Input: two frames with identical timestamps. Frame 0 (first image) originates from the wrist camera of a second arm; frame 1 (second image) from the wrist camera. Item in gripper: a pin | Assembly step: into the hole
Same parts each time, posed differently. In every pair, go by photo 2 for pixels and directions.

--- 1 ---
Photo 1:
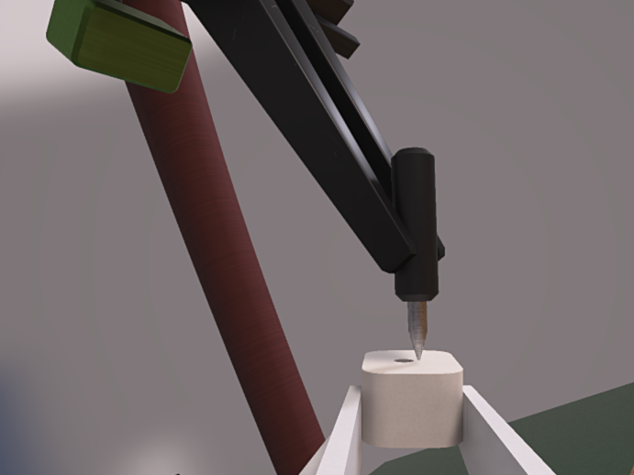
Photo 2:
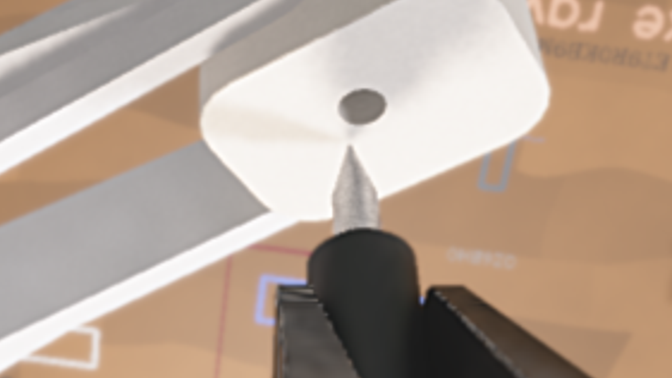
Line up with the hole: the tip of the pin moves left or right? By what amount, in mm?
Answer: 1.9 mm right

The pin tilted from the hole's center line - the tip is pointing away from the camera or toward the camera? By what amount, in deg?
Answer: 2° away

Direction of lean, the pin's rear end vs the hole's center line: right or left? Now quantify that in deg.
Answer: 1° left
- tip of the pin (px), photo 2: (349, 146)
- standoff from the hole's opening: 0.8 mm

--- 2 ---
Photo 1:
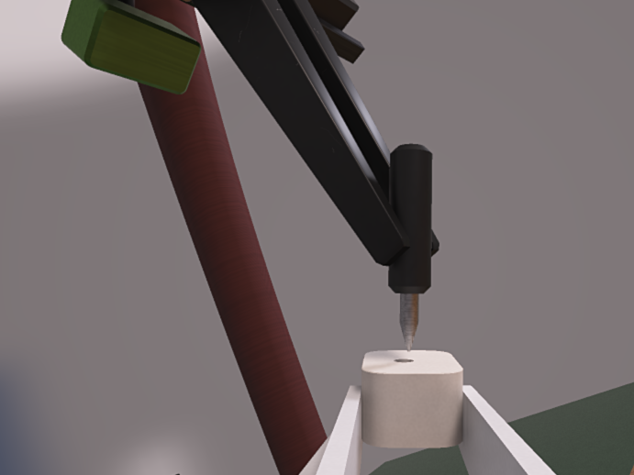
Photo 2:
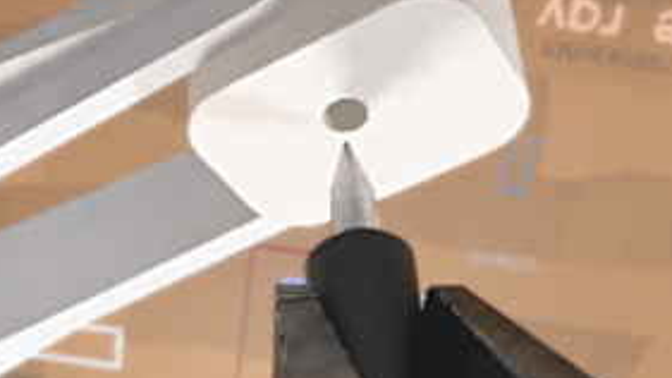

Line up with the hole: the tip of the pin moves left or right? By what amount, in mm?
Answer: 0.2 mm right

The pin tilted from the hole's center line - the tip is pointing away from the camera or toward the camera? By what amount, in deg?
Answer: 0°

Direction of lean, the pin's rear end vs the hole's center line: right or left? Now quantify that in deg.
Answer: 1° right
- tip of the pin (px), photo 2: (346, 143)
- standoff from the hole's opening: 2.7 mm

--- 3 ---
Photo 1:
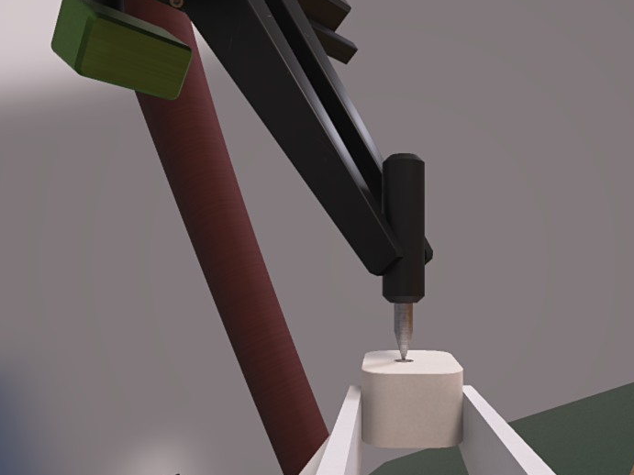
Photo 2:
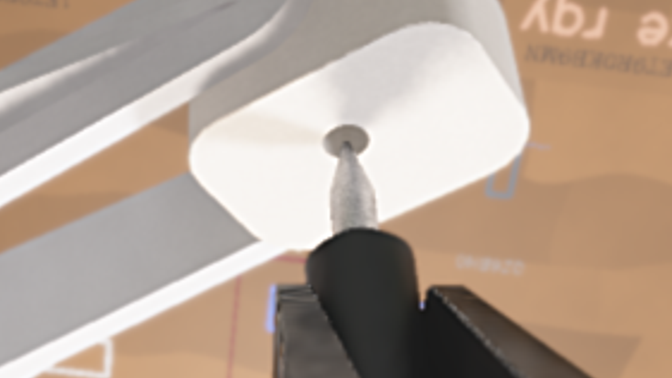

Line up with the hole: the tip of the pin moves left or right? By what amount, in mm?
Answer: 0.0 mm

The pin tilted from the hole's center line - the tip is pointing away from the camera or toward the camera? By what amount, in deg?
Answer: 0°

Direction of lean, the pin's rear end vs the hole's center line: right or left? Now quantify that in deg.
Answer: 0°
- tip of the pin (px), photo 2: (346, 143)
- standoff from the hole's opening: 0.1 mm

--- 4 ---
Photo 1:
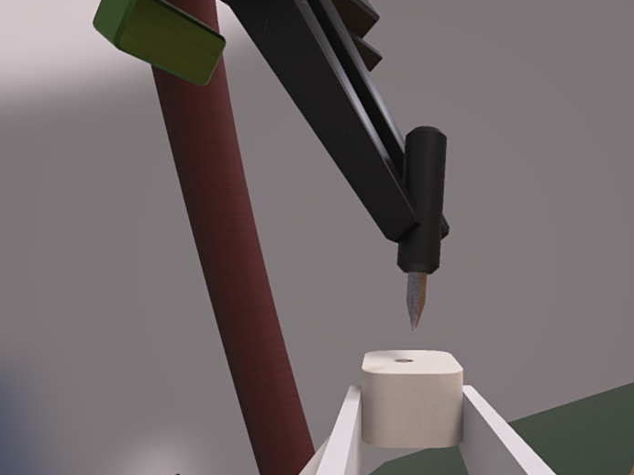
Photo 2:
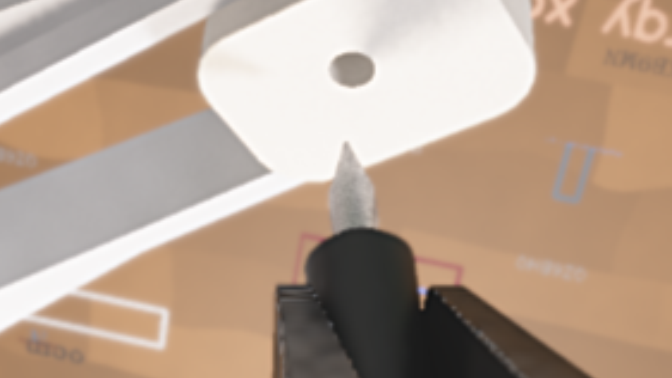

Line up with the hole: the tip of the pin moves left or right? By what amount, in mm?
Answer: 0.3 mm right

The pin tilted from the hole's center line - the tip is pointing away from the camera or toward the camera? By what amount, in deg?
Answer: 1° toward

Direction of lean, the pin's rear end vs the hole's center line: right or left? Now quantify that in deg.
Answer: 7° right
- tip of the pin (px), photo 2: (346, 143)
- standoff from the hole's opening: 8.5 mm
